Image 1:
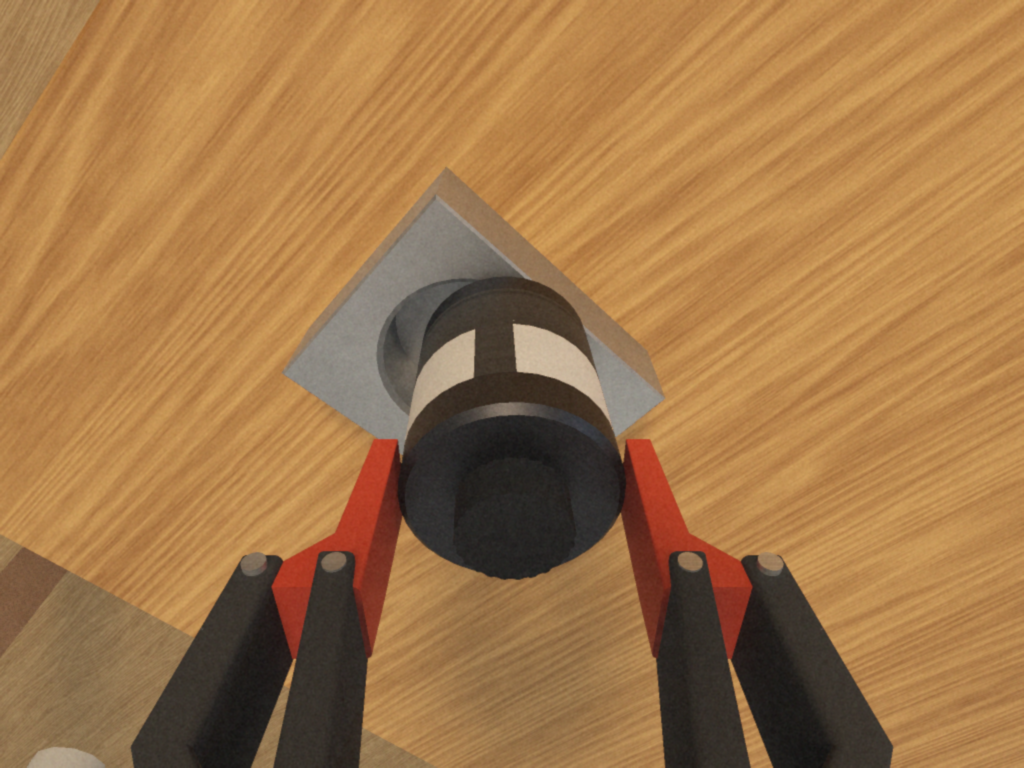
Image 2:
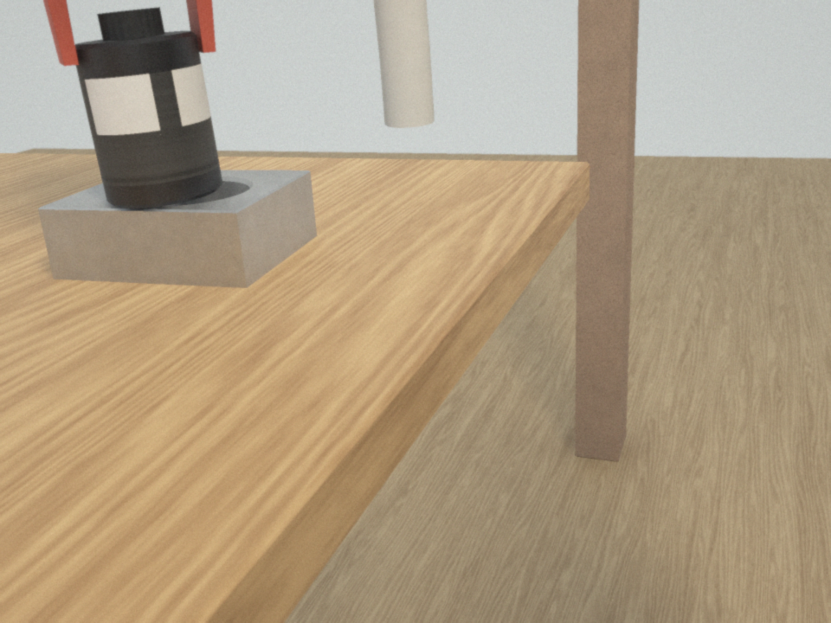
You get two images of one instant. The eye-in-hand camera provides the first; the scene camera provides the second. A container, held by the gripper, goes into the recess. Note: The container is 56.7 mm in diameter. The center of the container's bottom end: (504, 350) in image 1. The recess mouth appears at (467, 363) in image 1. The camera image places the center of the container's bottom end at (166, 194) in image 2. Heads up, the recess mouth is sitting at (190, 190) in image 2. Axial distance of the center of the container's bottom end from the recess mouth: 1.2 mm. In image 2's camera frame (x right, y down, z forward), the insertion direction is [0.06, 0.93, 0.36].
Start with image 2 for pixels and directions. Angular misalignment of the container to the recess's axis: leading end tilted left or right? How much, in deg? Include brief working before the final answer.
Leading end at (166, 194)
50 mm back along its center line: (145, 92)
If it were straight, that would be at (149, 92)
The difference has a component of 4.1 px left
At about 2.16 px/mm, that's 4.1 / 2.16 = 1.9 mm
Its back end leans asin(1.9 / 50) = 2° that way, so its leading end points right
Answer: Right, 2°
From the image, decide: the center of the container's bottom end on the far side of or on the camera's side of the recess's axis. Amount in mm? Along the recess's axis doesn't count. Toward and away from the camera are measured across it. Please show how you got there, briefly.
Image 2: leading end at (166, 194), recess at (190, 190)
Image 1: leading end at (504, 350), recess at (467, 363)
Let g be the gap along the axis, d the offset away from image 2's camera, and s the offset to the right in image 2
s ≈ -11.9 mm
In image 2 it looks -0.6 mm out along the axis: 0.98 g + 0.21 d = -0.6
In image 1 it looks -6.1 mm out along the axis: 0.5 g + 0.86 d - 0.04 s = -6.1
Solving: g = 1.2 mm, d = -8.3 mm
Answer: Camera's side, 8.3 mm
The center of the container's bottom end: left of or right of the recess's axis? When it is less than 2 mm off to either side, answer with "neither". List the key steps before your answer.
Leading end at (166, 194), recess at (190, 190)
Gap along the axis ≈ 1.2 mm
Pushed straight in, it lands at (166, 196)
Its miss has a component of 24.2 px left
Scale that way ≈ 2.04 px/mm
Offset = 24.2 / 2.04 = 11.9 mm
Answer: Left
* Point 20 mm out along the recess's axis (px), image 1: (464, 394)
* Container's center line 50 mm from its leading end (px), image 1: (509, 438)
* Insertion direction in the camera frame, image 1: [0.00, -0.52, 0.85]
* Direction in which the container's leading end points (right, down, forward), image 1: [-0.04, -0.54, 0.84]
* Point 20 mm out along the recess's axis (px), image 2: (184, 151)
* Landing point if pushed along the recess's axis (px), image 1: (504, 348)
